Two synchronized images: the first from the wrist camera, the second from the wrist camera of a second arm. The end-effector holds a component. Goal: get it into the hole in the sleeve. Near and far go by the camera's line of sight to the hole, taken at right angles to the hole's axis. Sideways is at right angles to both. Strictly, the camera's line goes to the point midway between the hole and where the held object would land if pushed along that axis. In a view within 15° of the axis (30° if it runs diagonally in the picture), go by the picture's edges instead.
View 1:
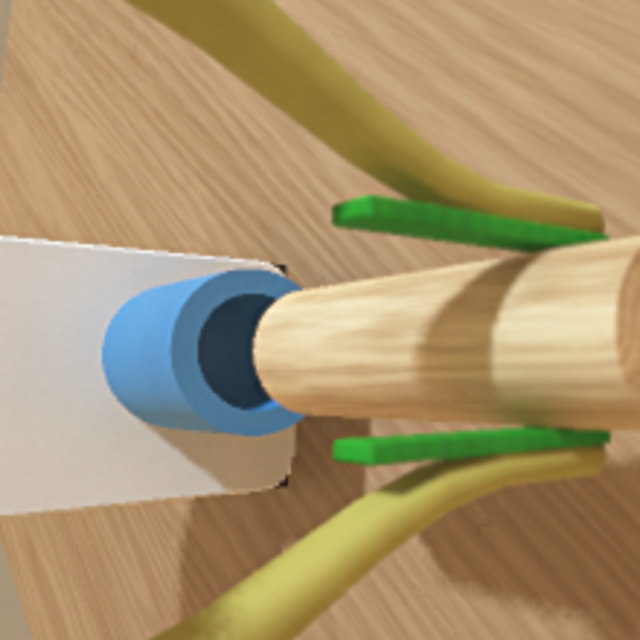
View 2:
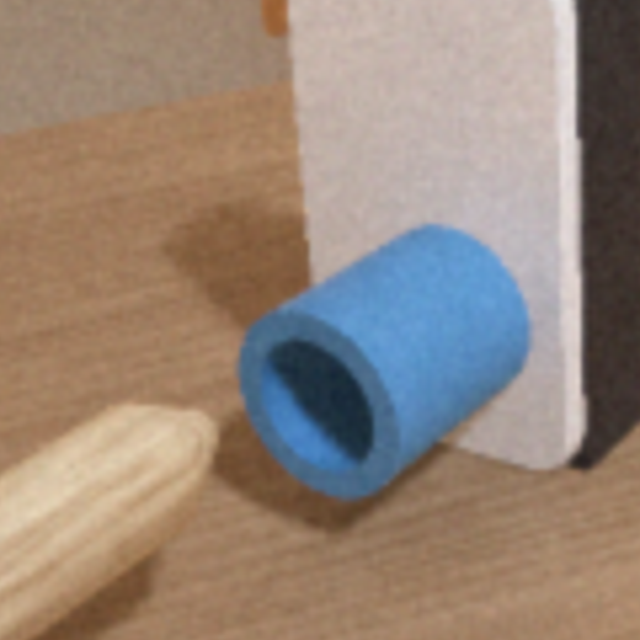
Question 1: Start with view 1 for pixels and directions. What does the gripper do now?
Move the component 8.5 mm away from the camera. Then slide it straight in.
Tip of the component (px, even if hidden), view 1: [278, 354]
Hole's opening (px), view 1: [256, 352]
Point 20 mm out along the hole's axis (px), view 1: [302, 349]
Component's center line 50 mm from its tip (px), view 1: [440, 345]
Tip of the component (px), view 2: [204, 429]
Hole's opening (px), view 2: [315, 406]
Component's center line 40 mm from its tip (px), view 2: [24, 550]
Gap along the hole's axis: 26.3 mm
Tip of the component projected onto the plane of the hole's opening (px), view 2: [305, 362]
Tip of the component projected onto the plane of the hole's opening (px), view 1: [218, 357]
